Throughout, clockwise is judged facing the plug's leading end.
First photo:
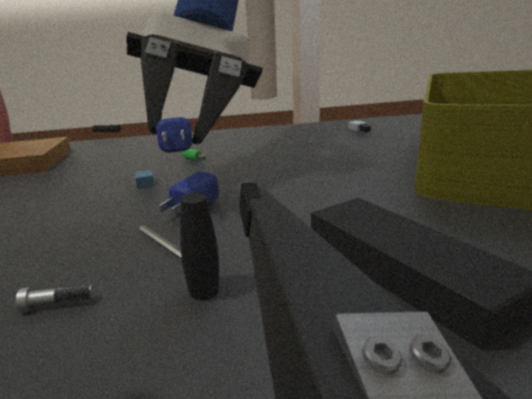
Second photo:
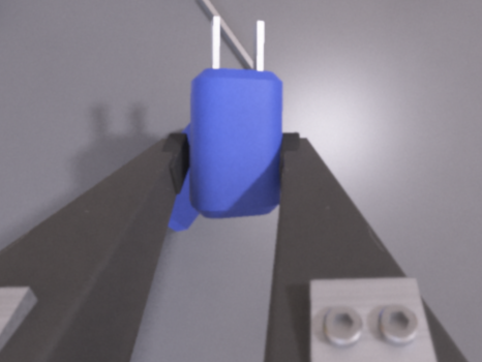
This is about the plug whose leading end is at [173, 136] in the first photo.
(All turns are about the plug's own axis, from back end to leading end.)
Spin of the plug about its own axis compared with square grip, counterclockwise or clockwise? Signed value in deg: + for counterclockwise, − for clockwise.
20
